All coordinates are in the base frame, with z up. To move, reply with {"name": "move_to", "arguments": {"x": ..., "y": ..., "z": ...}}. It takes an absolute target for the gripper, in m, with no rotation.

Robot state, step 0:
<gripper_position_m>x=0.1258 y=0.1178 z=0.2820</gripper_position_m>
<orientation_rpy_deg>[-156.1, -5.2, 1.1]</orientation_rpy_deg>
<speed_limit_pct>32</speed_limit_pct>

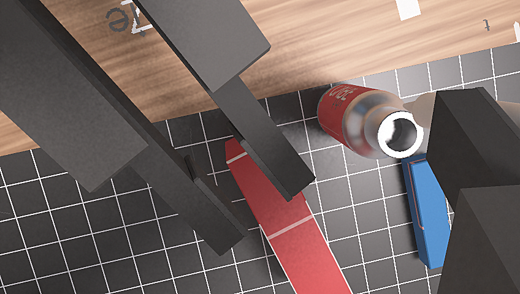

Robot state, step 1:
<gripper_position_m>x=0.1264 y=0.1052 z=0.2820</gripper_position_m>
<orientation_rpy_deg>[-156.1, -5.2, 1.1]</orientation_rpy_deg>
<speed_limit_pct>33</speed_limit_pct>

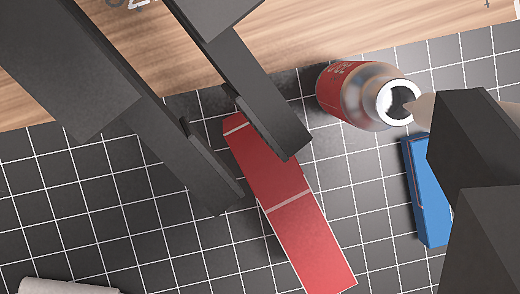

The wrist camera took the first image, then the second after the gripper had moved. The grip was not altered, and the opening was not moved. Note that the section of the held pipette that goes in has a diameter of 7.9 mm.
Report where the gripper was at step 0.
x=0.1258 y=0.1178 z=0.2820
